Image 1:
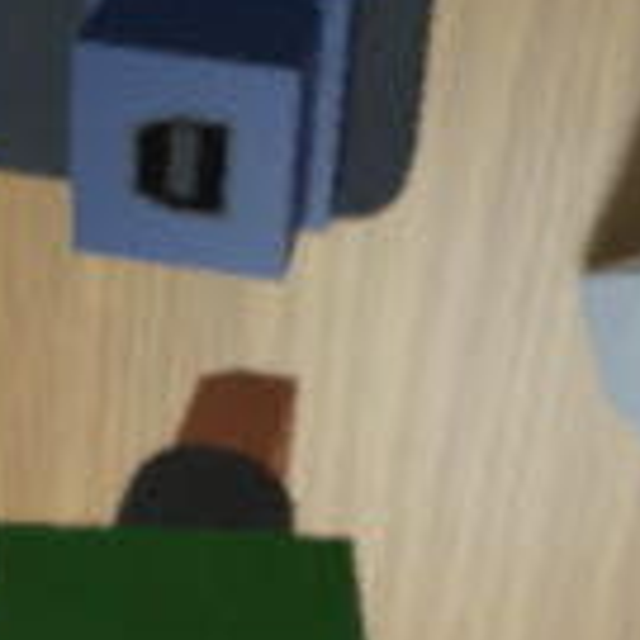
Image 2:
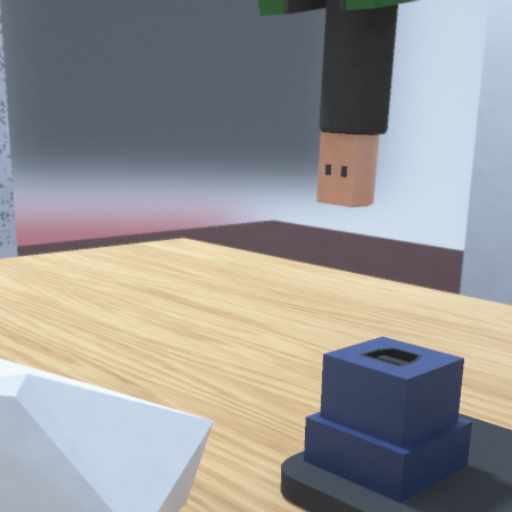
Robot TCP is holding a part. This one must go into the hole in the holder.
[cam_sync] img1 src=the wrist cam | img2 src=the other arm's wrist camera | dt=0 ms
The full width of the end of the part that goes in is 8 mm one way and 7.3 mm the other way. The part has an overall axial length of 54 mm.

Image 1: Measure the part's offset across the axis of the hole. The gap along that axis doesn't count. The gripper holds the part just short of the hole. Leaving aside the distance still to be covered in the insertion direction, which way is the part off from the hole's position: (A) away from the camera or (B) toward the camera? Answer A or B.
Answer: A
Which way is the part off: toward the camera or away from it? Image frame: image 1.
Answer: Away from the camera, 0.9 mm.
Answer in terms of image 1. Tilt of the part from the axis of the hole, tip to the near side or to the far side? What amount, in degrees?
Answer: 0.7 degrees to the far side
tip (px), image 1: (246, 413)
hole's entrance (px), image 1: (180, 165)
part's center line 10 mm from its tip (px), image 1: (219, 488)
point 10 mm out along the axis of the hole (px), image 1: (154, 221)
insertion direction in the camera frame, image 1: [0.19, -0.59, 0.79]
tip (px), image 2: (347, 203)
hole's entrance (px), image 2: (393, 356)
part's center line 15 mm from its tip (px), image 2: (354, 113)
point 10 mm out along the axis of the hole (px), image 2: (397, 305)
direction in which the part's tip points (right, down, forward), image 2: [-0.05, 0.96, 0.29]
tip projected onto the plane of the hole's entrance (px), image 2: (338, 362)
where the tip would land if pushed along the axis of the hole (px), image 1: (309, 228)
